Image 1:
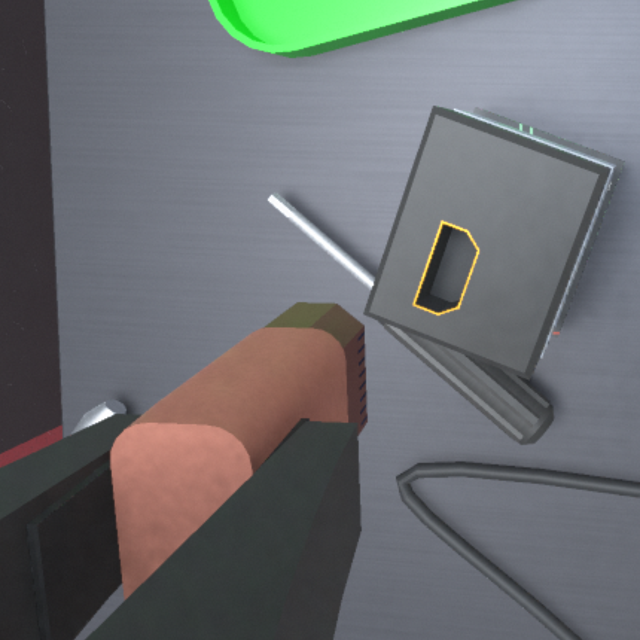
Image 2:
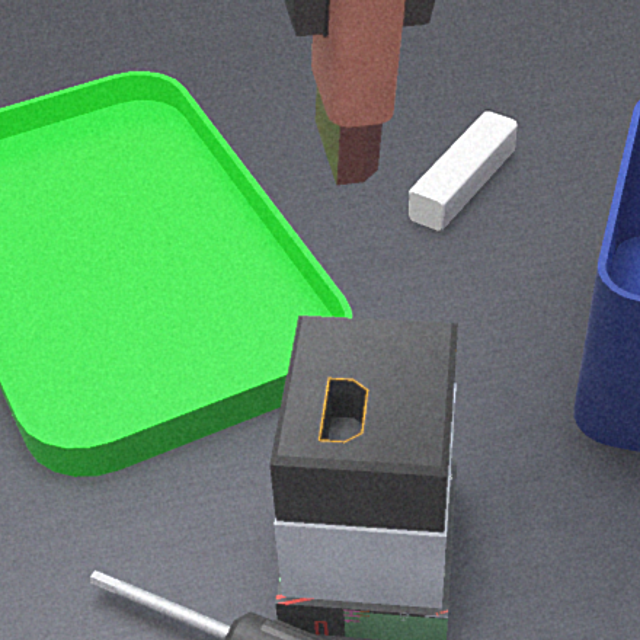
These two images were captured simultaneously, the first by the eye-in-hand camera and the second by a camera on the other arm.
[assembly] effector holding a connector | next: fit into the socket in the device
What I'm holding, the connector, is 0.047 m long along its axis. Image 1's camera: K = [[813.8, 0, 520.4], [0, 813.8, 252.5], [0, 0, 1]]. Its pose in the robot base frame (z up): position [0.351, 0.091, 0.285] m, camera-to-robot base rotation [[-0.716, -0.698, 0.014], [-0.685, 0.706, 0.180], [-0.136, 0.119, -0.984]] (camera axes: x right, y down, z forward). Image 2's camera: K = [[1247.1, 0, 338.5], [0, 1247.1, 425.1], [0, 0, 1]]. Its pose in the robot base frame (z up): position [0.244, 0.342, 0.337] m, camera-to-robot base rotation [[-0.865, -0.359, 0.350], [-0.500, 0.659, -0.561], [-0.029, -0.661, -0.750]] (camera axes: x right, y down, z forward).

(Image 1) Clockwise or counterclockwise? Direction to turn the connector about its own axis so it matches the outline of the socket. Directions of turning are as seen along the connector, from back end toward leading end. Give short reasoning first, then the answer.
Across its leading end, its midline runs from (301, 371) to (366, 373)
Matched to the socket, that would run from (302, 361) to (364, 384)
So it's rolled about 19° counterclockwise
Answer: Clockwise
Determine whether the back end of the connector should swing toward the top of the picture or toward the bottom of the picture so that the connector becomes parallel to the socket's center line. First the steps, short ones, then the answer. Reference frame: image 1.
Leading end at (333, 372)
30 mm back along its center line: (255, 461)
If it were straight, that would be at (239, 441)
The difference has a component of 19.7 px toward the bottom of the picture
At about 8.35 px/mm, that's 19.7 / 8.35 = 2.4 mm
Its back end leans asin(2.4 / 30) = 5° that way, so its leading end points toward the top of the picture
Answer: Up
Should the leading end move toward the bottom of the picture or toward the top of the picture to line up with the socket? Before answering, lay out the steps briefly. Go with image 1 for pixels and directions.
Leading end at (333, 372), socket at (448, 271)
Gap along the axis ≈ 88.0 mm
Pushed straight in, it lands at (457, 282)
Its miss has a component of 11.1 px toward the bottom of the picture
Scale that way ≈ 3.83 px/mm
Offset = 11.1 / 3.83 = 2.9 mm
Answer: Up
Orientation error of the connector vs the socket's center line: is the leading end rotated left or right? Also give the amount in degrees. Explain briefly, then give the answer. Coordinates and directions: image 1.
Leading end at (333, 372)
30 mm back along its center line: (255, 461)
If it were straight, that would be at (239, 441)
The difference has a component of 14.9 px right
At about 8.2 px/mm, that's 14.9 / 8.2 = 1.8 mm
Its back end leans asin(1.8 / 30) = 3° that way, so its leading end points left
Answer: Left, 3°
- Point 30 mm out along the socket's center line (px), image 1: (417, 290)
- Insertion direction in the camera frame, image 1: [0.14, -0.12, 0.98]
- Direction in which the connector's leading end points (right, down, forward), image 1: [0.08, -0.20, 0.98]
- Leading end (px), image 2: (347, 150)
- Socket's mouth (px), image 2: (344, 409)
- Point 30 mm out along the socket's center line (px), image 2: (341, 331)
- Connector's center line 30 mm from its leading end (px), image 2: (355, 34)
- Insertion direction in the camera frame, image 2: [0.03, 0.66, 0.75]
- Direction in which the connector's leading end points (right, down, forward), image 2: [-0.05, 0.61, 0.79]
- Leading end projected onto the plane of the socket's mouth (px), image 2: (355, 415)
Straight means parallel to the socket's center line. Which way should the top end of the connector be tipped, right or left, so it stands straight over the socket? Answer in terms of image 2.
It should be tipped left.
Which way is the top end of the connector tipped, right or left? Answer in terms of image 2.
It's tipped right.
